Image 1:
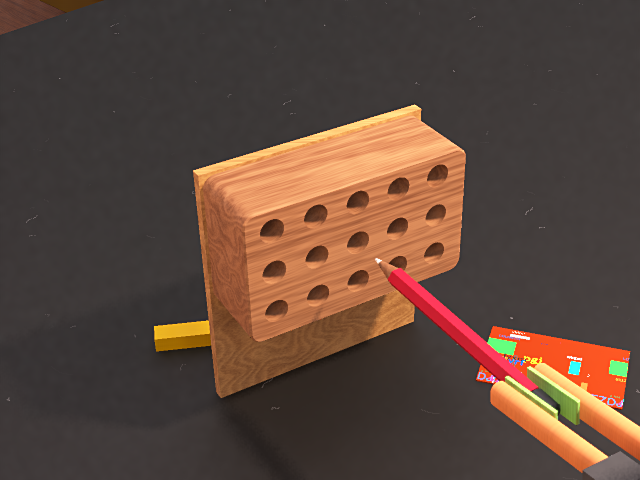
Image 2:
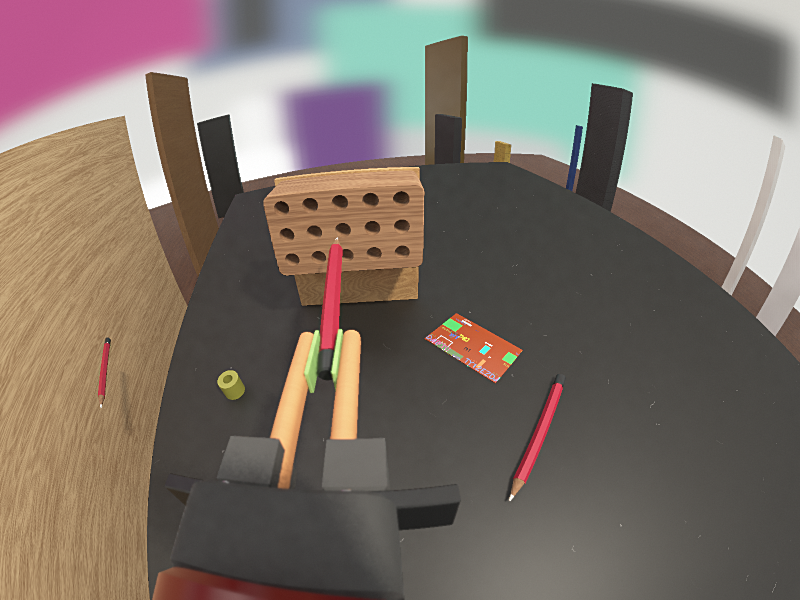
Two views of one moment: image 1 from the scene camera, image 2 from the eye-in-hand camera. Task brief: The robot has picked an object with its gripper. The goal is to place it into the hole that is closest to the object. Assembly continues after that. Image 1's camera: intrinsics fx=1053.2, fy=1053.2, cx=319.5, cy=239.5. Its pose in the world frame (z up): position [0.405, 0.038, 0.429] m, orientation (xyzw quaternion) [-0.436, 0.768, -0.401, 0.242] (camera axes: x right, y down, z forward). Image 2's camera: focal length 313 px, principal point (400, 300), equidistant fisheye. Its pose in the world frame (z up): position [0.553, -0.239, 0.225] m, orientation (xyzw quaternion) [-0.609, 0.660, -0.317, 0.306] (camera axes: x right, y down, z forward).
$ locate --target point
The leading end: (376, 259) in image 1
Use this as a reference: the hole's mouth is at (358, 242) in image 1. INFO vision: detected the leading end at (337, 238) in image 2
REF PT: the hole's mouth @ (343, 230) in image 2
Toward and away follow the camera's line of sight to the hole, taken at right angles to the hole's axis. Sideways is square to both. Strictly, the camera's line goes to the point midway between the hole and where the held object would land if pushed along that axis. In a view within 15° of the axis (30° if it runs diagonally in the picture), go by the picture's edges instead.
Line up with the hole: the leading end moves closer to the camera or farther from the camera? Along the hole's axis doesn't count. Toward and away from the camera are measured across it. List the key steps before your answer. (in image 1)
Image 1: leading end at (376, 259), hole at (358, 242)
Image 2: leading end at (337, 238), hole at (343, 230)
Let g be the gap along the axis, d the offset away from image 1's camera, and s the offset downward in image 1
s ≈ 0.1 mm
In image 1 it looks 12.5 mm out along the axis: 0.71 g + 0.7 d = 12.5
In image 2 it looks -3.3 mm across the axis (right is positive): 0.81 d - 0.58 s = -3.3
Solving: g = 21.6 mm, d = -4.0 mm
Answer: farther
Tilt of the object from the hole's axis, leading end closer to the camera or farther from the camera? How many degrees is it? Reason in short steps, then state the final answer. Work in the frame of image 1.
If it were straight, the object would be seen about 47° from end-on
It's seen about 50° from end-on
Its rear end leans 50 - 47 = 3° farther from the camera, so its leading end points closer to the camera
Answer: 3° closer
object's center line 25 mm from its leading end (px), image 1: (405, 284)
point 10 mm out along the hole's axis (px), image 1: (368, 251)
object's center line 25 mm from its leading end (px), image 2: (335, 254)
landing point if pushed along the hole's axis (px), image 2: (339, 227)
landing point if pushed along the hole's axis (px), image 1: (354, 239)
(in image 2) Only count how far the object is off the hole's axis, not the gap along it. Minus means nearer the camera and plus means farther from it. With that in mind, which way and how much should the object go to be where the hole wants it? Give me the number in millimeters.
+2.2 mm
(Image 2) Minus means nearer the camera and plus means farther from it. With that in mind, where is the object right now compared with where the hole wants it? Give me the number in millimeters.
-2.2 mm
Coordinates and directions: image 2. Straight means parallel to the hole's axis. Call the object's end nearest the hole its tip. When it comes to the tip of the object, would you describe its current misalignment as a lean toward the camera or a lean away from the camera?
Toward
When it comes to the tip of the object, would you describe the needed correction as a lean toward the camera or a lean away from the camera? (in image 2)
Away
